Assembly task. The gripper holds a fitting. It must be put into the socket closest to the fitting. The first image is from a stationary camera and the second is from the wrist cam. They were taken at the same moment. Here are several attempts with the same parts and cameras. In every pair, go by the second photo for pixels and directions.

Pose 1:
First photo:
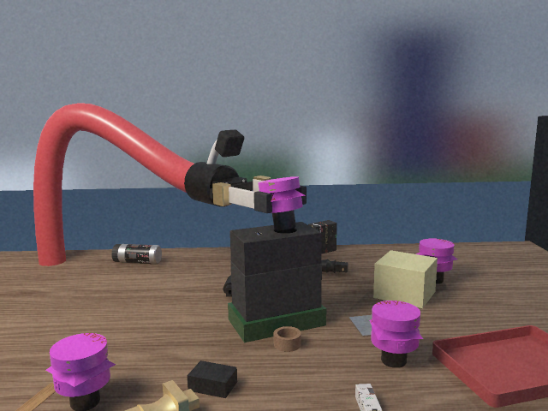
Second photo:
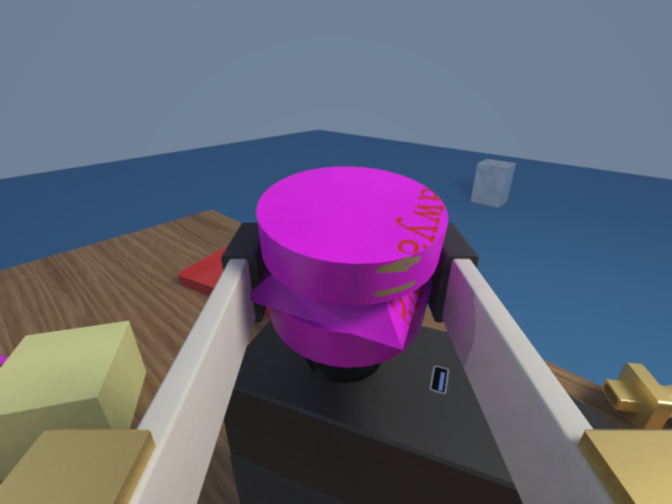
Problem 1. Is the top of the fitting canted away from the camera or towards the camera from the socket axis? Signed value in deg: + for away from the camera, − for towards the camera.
-10
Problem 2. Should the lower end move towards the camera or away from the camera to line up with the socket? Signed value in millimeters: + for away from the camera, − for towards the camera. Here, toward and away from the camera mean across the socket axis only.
0
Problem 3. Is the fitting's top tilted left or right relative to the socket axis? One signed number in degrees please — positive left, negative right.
-1
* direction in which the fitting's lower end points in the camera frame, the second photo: [-0.02, 0.80, 0.60]
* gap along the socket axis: 3 mm

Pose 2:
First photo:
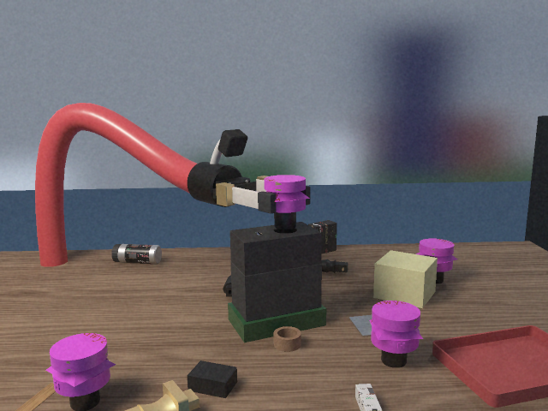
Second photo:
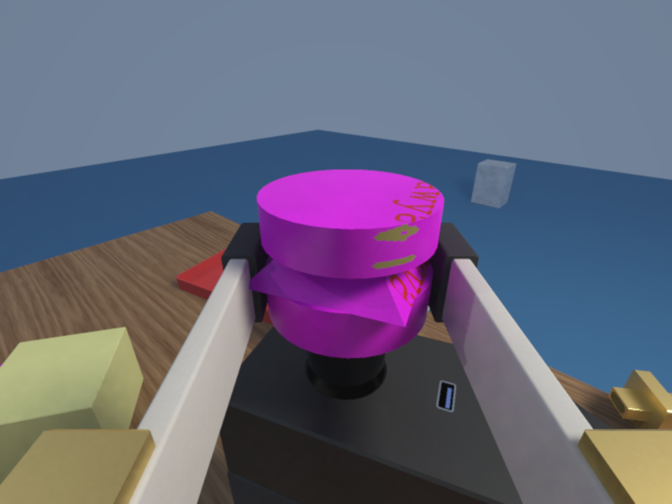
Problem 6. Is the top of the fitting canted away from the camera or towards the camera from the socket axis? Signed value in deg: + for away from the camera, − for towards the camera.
0
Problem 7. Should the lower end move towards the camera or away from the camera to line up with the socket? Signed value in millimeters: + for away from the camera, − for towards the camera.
0
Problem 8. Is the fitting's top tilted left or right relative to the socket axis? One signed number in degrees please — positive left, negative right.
0
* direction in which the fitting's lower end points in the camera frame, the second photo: [0.00, 0.89, 0.46]
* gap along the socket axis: 5 mm

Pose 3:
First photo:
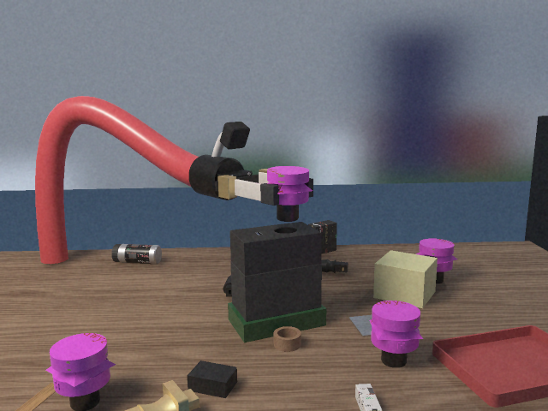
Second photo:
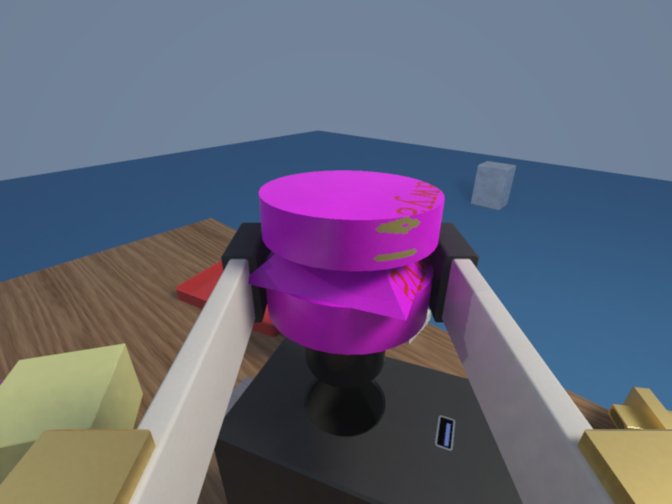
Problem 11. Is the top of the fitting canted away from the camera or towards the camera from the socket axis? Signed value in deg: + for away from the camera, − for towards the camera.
+3
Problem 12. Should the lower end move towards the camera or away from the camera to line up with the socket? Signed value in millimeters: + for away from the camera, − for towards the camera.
-4
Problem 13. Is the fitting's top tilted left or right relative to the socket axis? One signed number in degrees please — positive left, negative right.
-1
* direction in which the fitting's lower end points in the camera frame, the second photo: [-0.01, 0.91, 0.41]
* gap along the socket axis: 18 mm

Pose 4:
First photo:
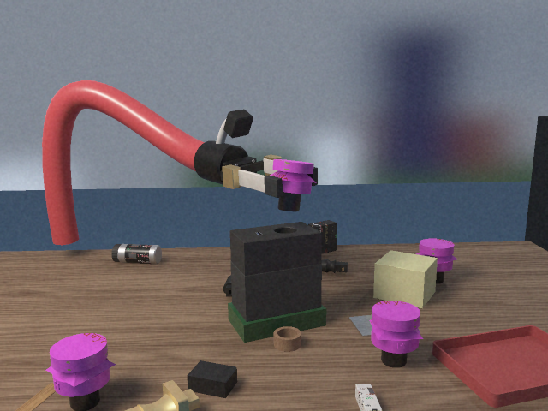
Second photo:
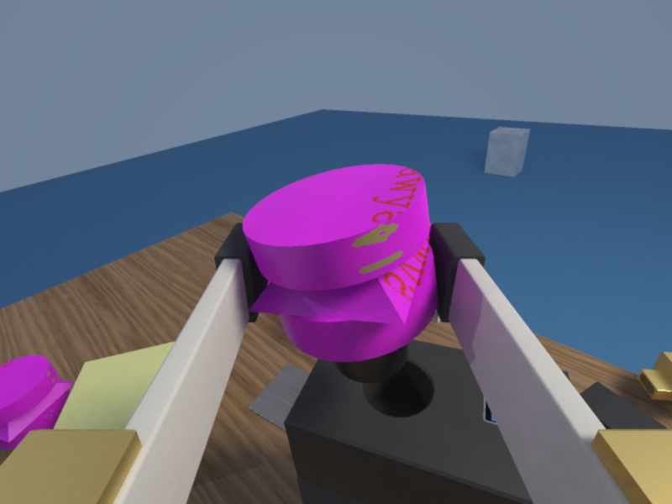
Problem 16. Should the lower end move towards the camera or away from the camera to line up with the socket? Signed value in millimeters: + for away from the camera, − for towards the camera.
+6
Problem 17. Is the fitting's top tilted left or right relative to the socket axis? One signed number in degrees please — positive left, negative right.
+9
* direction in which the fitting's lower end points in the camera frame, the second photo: [0.24, 0.84, 0.48]
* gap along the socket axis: 27 mm

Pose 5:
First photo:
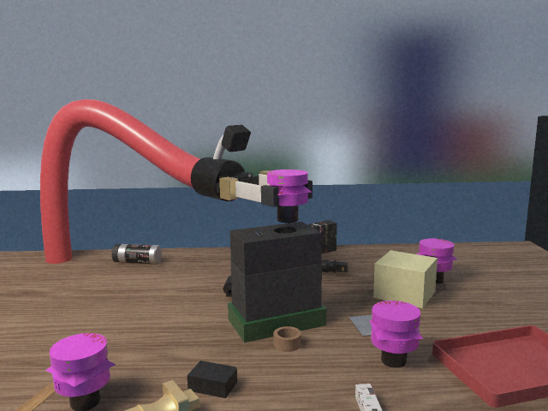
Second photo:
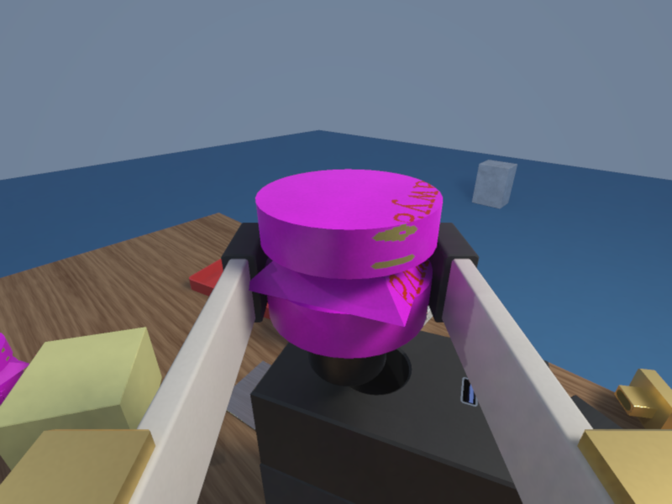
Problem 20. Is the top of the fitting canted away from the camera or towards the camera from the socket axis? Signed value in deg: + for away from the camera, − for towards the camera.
0
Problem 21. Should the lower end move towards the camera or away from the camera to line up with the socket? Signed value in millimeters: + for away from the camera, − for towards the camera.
+8
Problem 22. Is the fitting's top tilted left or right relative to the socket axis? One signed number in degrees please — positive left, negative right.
+1
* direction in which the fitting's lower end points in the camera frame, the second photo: [0.01, 0.89, 0.46]
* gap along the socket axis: 11 mm
